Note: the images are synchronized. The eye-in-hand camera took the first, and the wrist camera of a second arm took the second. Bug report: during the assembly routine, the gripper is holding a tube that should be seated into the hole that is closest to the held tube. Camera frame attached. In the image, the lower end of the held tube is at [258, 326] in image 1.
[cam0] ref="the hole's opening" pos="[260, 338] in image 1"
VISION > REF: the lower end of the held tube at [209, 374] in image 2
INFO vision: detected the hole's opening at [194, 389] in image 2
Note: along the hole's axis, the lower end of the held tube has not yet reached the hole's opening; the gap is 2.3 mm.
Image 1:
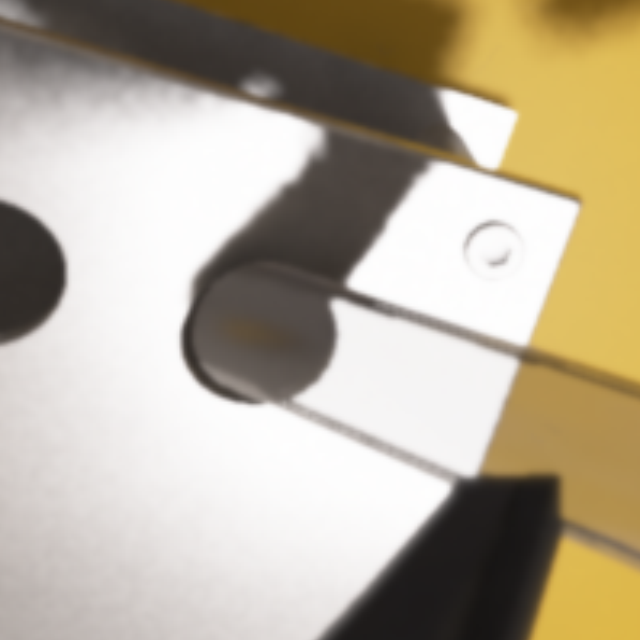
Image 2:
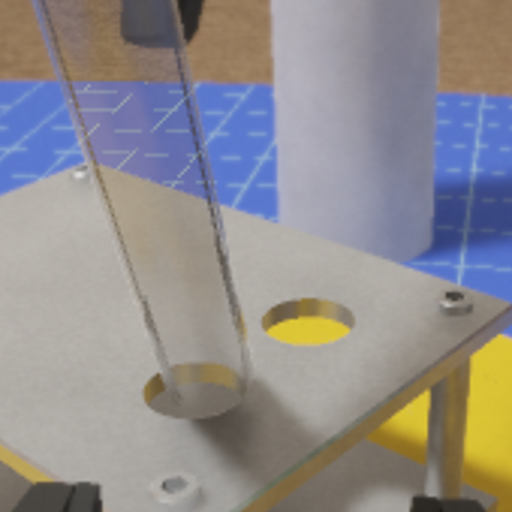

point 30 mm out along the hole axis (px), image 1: [276, 531]
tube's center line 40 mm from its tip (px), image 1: [616, 464]
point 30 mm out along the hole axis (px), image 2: [172, 114]
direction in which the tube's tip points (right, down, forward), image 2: [0.06, 0.57, 0.82]
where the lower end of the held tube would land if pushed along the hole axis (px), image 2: [210, 392]
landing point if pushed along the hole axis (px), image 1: [257, 315]
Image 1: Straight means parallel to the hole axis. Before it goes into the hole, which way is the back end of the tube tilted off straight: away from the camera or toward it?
The back end is tilted 5° toward the camera.
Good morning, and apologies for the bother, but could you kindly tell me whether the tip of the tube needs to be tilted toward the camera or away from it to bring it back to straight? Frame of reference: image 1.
Toward
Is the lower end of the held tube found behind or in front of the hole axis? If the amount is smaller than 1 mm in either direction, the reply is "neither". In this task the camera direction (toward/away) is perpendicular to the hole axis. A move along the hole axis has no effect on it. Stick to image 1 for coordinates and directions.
in front
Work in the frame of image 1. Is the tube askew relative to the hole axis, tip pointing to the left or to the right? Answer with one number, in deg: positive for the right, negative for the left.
-26
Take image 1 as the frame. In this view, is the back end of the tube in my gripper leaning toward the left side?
No
